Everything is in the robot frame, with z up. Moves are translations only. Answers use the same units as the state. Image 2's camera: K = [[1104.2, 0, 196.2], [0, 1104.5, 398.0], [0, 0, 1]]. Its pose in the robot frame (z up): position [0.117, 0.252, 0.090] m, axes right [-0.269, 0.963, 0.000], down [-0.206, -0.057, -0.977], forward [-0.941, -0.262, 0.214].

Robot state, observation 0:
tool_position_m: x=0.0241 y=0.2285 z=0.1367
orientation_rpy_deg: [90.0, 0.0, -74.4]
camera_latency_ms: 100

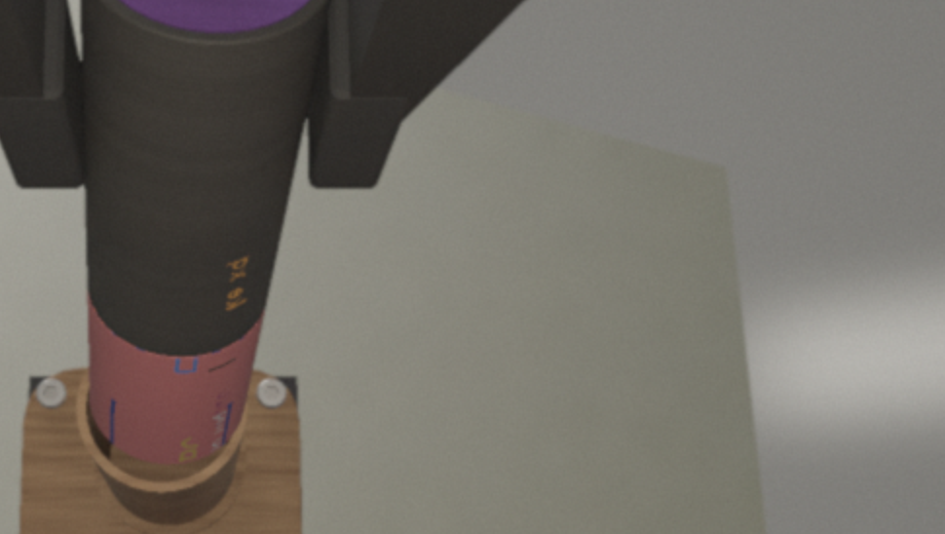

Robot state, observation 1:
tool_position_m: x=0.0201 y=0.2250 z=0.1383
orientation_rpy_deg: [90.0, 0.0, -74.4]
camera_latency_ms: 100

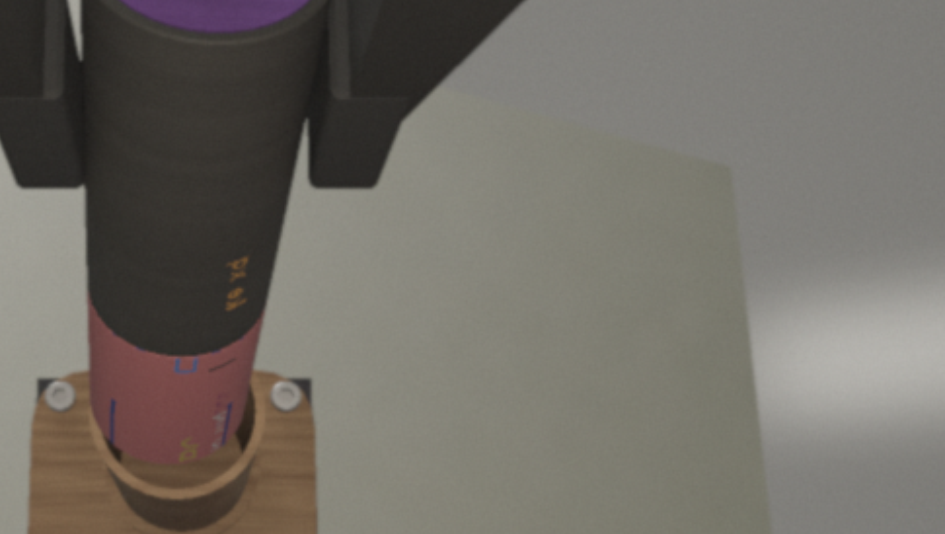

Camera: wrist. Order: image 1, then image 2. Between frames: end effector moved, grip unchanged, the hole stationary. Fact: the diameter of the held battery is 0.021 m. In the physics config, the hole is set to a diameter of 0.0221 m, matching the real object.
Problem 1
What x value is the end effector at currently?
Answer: 0.0201
